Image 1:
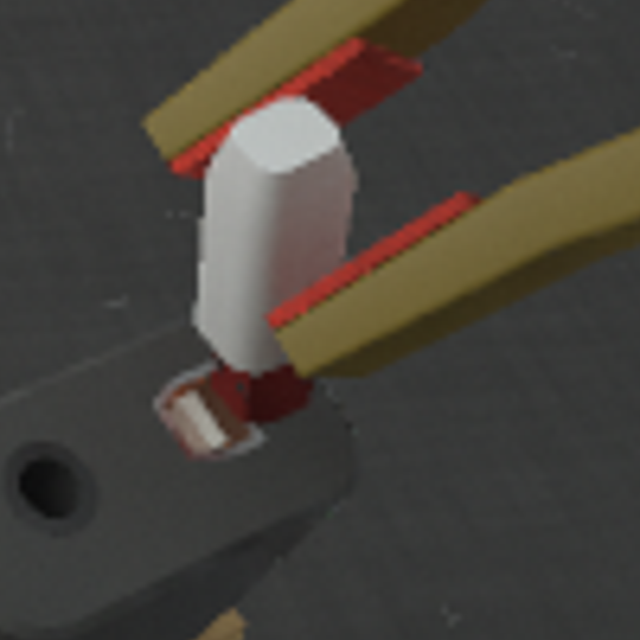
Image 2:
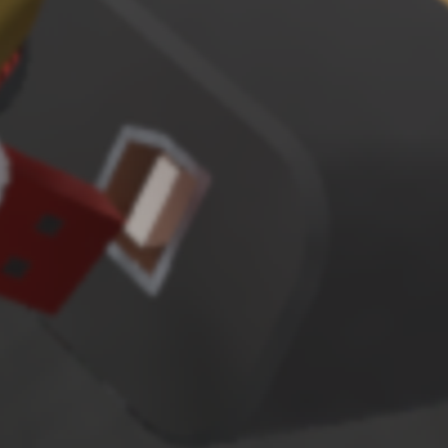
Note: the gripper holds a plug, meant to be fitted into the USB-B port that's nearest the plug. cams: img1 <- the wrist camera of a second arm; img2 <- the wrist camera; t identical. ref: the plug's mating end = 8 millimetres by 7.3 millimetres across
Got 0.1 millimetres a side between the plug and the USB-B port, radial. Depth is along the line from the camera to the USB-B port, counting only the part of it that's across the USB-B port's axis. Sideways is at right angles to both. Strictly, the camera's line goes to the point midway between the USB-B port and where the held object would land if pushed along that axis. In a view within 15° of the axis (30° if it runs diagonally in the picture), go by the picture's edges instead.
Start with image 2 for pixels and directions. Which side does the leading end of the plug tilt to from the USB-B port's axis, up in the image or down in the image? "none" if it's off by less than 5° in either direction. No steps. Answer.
Down
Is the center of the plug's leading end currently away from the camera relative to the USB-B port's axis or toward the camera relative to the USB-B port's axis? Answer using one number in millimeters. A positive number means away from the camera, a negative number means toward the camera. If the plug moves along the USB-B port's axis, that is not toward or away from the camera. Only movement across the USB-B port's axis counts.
-1
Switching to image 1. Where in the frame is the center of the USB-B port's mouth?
[205, 416]
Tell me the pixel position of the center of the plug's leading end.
[256, 393]
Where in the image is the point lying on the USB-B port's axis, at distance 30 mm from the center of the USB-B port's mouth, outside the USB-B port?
[321, 283]
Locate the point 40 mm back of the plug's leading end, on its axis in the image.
[284, 142]
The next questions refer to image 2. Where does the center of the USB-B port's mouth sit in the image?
[143, 200]
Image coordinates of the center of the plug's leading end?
[70, 241]
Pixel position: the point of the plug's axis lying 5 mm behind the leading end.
[17, 219]
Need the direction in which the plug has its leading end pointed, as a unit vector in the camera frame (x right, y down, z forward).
[0.52, 0.43, 0.74]
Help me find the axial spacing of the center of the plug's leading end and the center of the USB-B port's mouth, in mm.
8 mm
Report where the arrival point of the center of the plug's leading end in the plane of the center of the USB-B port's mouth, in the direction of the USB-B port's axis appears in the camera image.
[149, 236]
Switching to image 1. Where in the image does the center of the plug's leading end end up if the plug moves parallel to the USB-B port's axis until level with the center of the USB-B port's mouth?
[228, 424]
